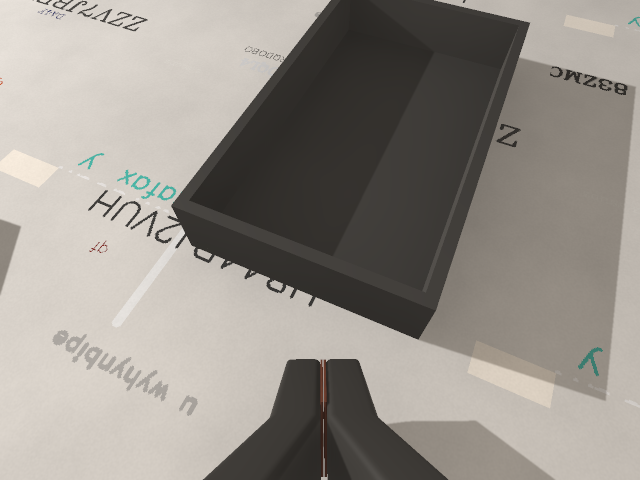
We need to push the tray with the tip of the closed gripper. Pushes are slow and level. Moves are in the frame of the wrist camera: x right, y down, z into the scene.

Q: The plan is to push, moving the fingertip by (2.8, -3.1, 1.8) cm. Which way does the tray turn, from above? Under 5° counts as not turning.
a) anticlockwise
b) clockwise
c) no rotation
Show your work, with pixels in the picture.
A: The push goes from (323, 392) to (409, 276).
In the picture, it goes mostly up.
The center of mass is at (374, 133).
The push's line passes right of the center of mass.
Pushing up, right of the center of mass, turns it counterclockwise.
Answer: a

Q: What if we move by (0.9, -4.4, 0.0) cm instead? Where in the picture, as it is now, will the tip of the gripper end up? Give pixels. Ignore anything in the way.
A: (354, 234)

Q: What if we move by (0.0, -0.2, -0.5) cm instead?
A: (323, 393)
